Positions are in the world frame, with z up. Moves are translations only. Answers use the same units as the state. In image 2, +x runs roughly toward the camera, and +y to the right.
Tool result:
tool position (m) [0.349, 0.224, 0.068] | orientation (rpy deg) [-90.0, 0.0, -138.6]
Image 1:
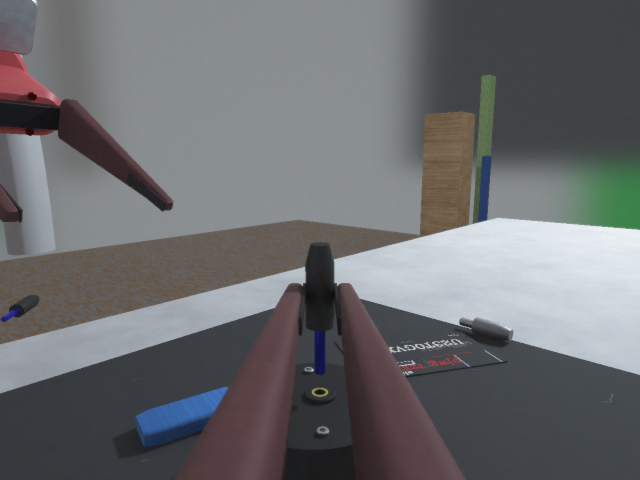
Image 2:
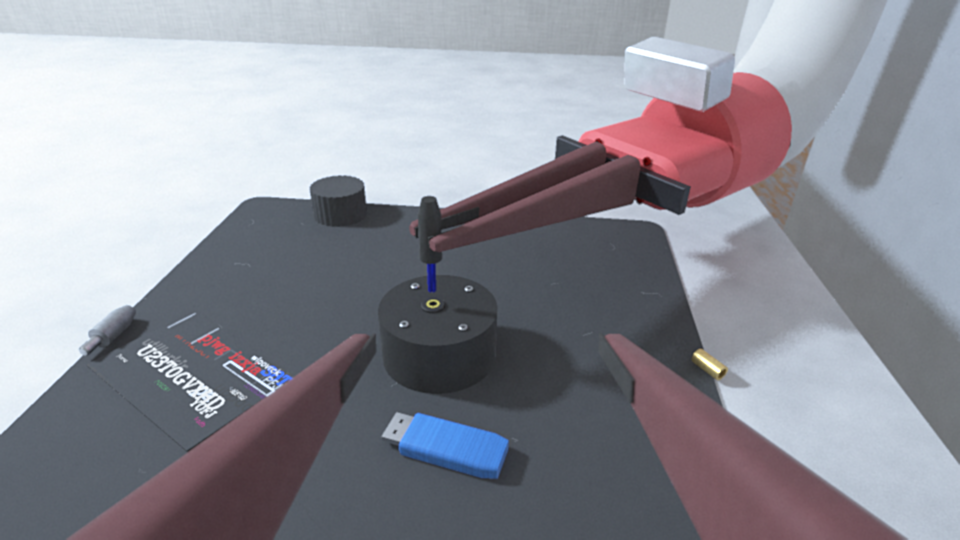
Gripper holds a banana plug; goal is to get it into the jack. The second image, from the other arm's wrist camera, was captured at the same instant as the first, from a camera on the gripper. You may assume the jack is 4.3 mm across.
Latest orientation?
[-90.0, 0.0, -138.6]
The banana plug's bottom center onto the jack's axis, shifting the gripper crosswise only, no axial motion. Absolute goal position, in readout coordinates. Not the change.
[0.349, 0.224, 0.068]
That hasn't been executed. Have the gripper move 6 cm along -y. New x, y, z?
[0.349, 0.164, 0.068]
